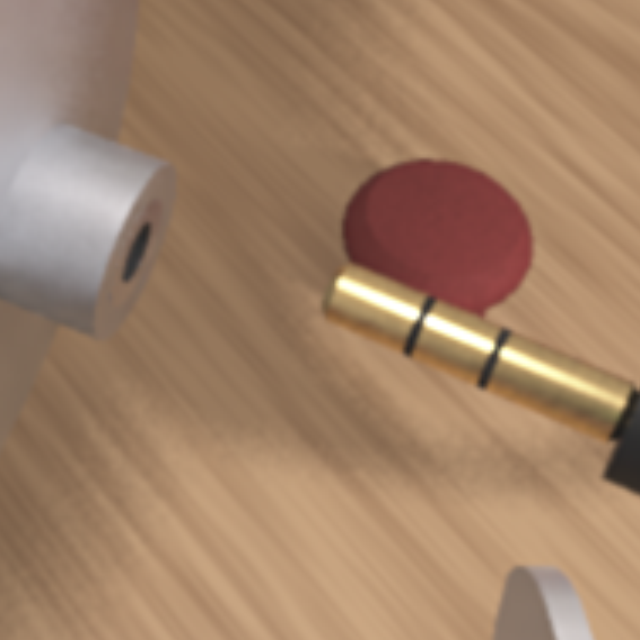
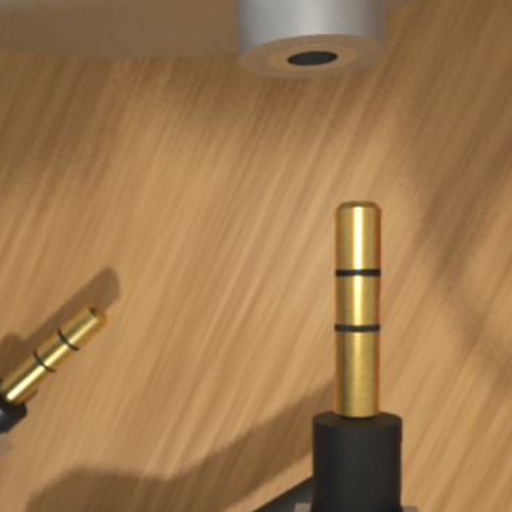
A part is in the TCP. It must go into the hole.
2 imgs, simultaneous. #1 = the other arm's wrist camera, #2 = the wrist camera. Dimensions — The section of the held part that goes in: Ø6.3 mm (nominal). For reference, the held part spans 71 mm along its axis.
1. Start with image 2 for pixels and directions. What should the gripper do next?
Swing the part's back end 3 deg right, pivoting on its leading end. Shift the part 5 mm left and 1 mm to the near side. Then guide it straight in.

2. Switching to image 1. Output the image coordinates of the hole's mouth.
[136, 252]

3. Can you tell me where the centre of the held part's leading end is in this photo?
[330, 288]

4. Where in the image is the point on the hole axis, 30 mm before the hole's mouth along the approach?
[420, 365]

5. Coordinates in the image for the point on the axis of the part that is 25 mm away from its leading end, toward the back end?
[576, 394]

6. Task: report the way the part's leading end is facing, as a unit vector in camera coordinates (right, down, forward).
[-0.85, -0.39, 0.36]

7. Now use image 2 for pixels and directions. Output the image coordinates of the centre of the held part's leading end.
[358, 202]

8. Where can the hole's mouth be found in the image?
[312, 58]

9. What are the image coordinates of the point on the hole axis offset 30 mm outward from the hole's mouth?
[324, 285]

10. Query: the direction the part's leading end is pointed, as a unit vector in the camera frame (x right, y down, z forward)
[-0.01, -0.99, -0.12]

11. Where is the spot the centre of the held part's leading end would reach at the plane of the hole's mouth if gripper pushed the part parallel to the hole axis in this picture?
[351, 56]

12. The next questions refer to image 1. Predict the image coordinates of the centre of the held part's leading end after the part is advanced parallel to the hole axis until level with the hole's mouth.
[157, 221]
